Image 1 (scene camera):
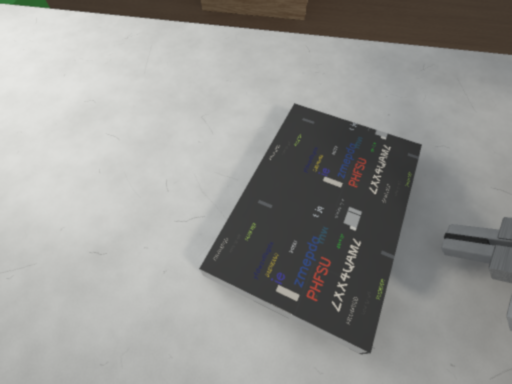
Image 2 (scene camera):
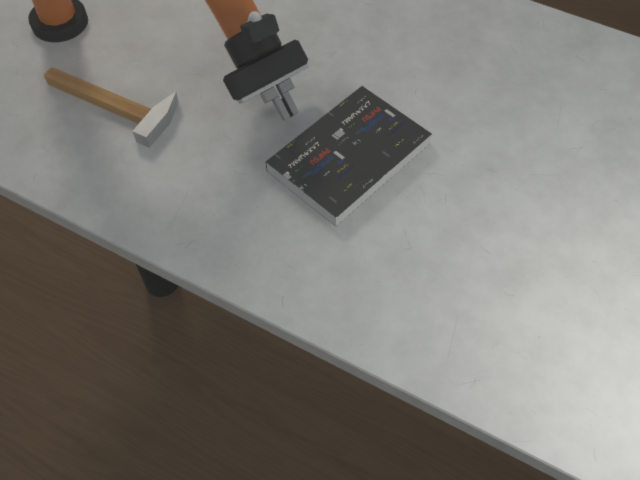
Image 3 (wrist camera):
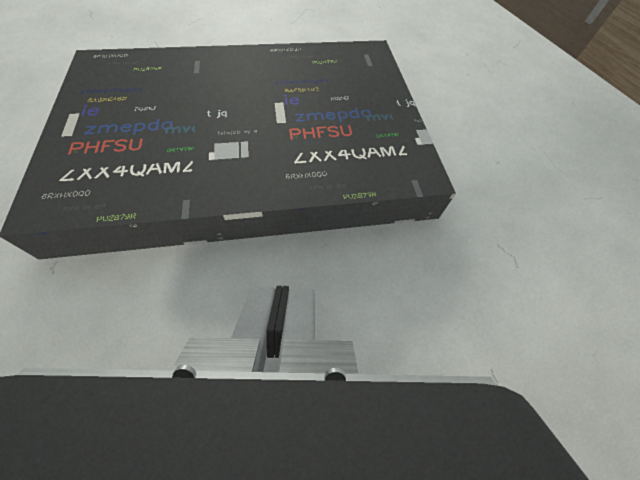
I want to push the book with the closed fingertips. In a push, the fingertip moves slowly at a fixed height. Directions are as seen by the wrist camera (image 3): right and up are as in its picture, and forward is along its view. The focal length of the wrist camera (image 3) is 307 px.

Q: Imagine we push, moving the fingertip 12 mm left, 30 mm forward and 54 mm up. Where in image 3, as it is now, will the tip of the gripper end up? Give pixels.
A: [267, 179]

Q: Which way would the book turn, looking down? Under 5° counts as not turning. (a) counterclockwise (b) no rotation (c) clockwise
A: b

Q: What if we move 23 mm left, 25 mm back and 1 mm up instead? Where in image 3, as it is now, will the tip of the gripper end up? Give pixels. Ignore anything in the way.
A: [203, 309]

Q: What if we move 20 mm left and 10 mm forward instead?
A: [241, 293]
